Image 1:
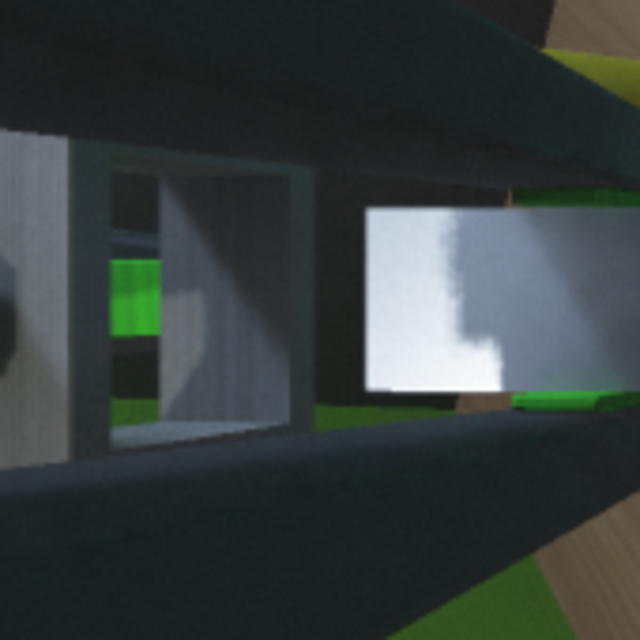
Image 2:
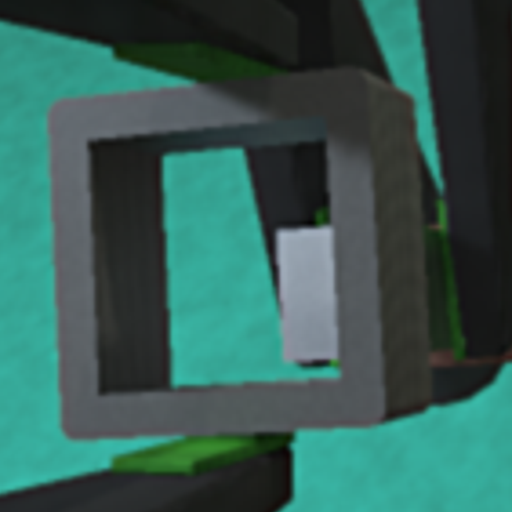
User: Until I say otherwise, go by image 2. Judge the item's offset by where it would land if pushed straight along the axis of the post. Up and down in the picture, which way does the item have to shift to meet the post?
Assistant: Down
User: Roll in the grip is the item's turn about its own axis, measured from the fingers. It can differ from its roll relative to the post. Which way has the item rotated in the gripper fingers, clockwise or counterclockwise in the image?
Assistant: Counterclockwise
